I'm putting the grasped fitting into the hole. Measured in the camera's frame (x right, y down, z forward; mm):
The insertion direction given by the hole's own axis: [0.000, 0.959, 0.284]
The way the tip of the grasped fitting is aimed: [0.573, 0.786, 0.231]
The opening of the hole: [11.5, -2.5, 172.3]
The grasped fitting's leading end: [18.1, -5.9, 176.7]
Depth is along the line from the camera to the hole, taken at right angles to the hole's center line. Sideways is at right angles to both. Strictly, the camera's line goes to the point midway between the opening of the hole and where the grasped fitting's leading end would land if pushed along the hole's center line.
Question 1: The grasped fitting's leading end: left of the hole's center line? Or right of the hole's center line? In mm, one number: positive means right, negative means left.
+6.1
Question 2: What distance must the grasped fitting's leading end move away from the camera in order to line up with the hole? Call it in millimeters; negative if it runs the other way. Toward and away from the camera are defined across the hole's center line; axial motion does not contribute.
-5.7
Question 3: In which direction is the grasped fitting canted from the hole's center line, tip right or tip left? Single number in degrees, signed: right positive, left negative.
+35
